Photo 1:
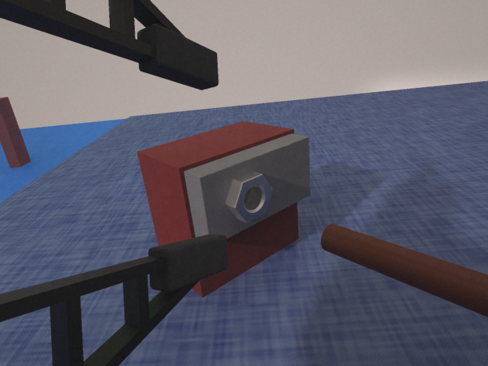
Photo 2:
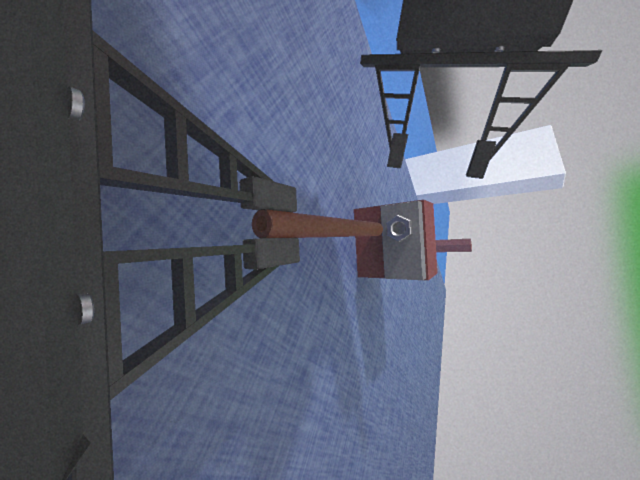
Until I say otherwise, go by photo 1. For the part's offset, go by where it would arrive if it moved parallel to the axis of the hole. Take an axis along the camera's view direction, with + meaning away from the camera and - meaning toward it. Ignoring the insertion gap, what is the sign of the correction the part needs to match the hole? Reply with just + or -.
-
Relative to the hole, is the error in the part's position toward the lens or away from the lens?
Away from the lens
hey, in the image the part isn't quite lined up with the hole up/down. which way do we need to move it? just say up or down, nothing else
up
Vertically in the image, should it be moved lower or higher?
Higher
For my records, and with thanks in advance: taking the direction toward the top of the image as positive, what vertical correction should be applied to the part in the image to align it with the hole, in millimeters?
+3.1 mm
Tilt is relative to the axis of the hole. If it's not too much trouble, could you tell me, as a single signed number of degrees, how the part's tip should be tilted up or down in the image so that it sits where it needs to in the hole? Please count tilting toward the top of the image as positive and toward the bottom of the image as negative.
+2°
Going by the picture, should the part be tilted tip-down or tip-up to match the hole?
tip-up
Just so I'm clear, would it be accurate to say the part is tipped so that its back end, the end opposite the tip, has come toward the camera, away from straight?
Yes
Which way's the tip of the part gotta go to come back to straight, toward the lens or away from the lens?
Toward
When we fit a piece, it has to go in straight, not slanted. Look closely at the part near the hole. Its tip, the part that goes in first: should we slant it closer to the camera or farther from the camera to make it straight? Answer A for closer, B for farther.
A
